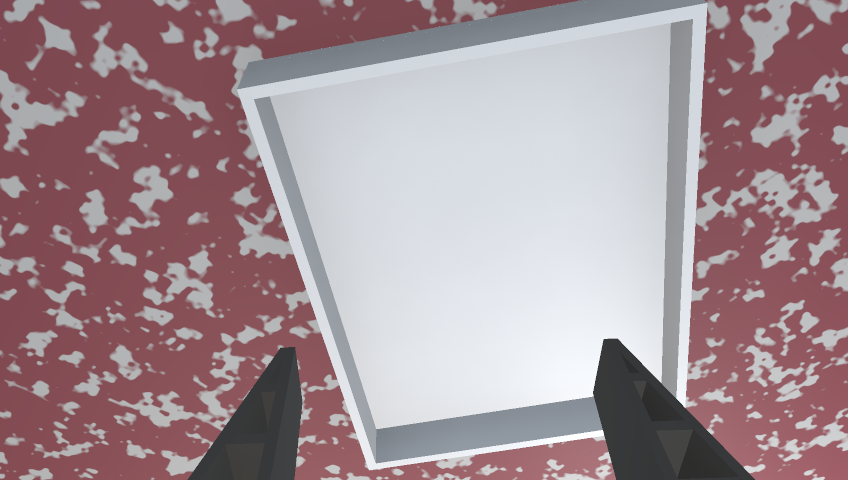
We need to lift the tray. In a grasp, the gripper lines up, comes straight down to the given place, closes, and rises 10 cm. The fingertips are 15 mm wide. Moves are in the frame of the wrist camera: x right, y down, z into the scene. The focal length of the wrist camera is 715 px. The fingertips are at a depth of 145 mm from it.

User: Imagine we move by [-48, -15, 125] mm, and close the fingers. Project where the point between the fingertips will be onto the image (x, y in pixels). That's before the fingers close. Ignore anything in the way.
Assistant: [311, 270]

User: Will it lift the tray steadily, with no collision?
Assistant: Yes

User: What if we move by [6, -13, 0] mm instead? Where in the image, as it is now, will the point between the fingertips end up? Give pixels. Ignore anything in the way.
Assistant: [477, 308]

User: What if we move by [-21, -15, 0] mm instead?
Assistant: [347, 295]

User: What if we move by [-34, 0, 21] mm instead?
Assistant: [302, 354]
